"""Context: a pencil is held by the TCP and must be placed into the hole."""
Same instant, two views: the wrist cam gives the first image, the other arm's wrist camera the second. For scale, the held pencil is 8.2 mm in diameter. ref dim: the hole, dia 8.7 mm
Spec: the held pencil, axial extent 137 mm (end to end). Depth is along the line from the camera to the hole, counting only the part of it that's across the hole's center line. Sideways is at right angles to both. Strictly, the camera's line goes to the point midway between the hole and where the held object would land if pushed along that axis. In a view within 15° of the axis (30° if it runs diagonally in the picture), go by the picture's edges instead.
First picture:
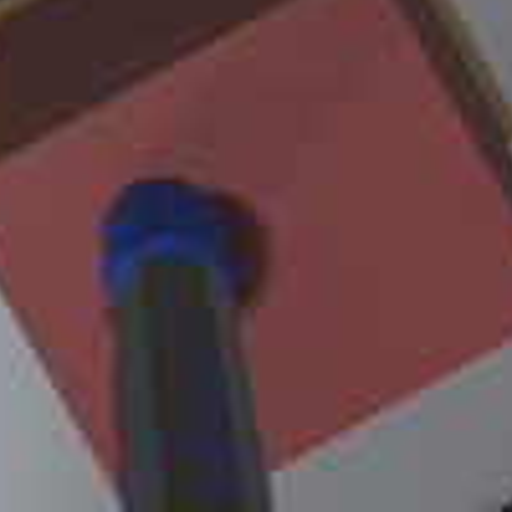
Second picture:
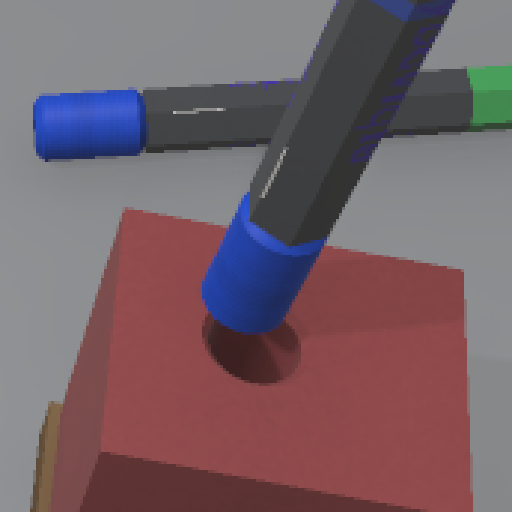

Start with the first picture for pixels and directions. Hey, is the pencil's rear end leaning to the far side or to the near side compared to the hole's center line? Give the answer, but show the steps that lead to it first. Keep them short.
Leading end at (160,230)
30 mm back along its center line: (184,416)
If it were straight, that would be at (159,433)
The difference has a component of 15.7 px to the near side
At about 16.99 px/mm, that's 15.7 / 16.99 = 0.9 mm
Its rear end leans asin(0.9 / 30) = 2° that way, so its leading end points to the far side
So: near side
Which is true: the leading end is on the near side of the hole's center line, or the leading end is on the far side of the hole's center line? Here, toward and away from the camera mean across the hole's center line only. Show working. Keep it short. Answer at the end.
The first picture: leading end at (160,230), hole at (207,260)
The second picture: leading end at (241,304), hole at (257,340)
Let g be the gap along the axis, d the offset away from the first picture's camera, and s the offset to the right in the first picture
s ≈ -3.2 mm
In the first picture it looks -2.1 mm out along the axis: 0.38 g + 0.93 d + 0.02 s = -2.1
In the second picture it looks 2.5 mm out along the axis: 0.64 g - 0.75 d - 0.16 s = 2.5
Solving: g = 0.4 mm, d = -2.3 mm
So: near side
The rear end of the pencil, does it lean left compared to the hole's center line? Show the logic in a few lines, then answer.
Leading end at (160,230)
30 mm back along its center line: (184,416)
If it were straight, that would be at (159,433)
The difference has a component of 25.2 px right
At about 17.39 px/mm, that's 25.2 / 17.39 = 1.4 mm
Its rear end leans asin(1.4 / 30) = 3° that way, so its leading end points left
So: no
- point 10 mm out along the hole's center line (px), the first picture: (209,321)
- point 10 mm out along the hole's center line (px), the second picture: (286,273)
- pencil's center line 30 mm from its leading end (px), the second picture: (353,82)
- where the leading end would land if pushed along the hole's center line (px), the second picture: (240,306)
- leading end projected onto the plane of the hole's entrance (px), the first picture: (160,228)
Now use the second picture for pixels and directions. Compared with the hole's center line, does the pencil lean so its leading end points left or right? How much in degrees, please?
left, 3 deg
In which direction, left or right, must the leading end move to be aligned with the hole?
right
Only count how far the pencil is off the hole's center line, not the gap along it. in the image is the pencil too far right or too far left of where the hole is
too far left
